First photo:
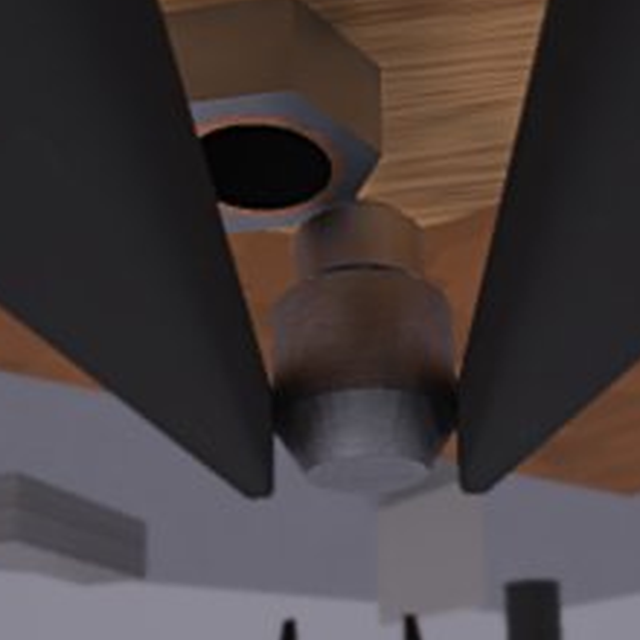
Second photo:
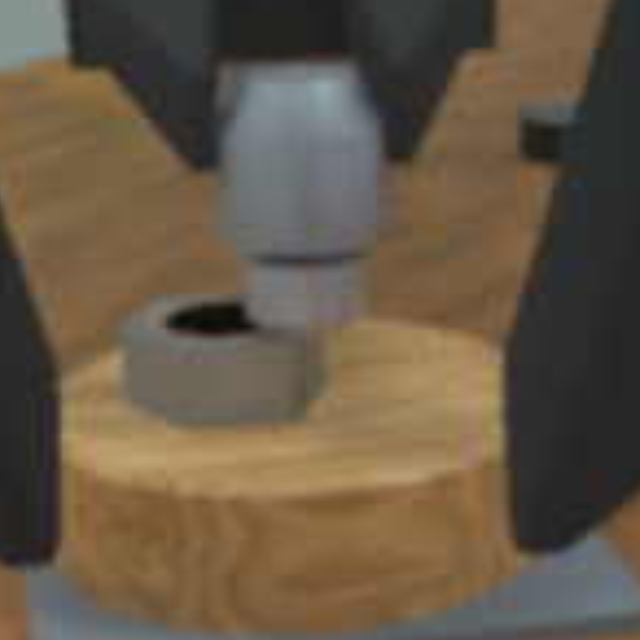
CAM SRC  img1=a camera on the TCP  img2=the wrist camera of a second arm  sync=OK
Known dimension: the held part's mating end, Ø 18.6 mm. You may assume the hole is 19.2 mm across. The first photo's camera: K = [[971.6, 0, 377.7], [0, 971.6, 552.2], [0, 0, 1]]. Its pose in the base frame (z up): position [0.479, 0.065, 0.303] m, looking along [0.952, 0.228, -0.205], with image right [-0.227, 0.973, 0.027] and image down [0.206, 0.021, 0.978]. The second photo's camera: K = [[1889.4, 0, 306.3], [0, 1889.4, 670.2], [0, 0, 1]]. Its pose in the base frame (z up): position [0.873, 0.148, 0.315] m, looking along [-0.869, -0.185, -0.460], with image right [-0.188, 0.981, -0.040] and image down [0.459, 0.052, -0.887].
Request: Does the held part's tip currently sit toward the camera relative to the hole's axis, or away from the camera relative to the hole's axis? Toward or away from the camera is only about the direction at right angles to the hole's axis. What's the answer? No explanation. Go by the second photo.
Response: Toward
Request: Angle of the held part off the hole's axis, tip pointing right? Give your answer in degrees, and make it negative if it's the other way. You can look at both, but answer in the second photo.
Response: -0.5
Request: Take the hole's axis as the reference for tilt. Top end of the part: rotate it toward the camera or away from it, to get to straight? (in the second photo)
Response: Toward
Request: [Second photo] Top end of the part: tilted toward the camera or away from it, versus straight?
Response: Away
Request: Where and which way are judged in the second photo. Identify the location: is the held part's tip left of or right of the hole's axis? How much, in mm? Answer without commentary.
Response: 12.8 mm right
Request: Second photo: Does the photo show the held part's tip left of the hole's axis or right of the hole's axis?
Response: Right
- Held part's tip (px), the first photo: (358, 225)
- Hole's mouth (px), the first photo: (258, 169)
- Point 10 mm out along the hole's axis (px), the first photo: (258, 240)
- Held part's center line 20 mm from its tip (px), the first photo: (363, 356)
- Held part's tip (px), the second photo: (306, 327)
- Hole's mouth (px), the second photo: (223, 318)
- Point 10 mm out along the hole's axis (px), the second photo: (219, 256)
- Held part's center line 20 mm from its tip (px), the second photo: (302, 194)
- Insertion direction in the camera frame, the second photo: [0.04, 0.89, 0.46]
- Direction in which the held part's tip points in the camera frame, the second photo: [0.03, 0.90, 0.43]
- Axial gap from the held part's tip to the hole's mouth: 1.5 mm
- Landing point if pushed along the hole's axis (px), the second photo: (307, 337)
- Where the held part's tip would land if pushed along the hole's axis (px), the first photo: (358, 216)
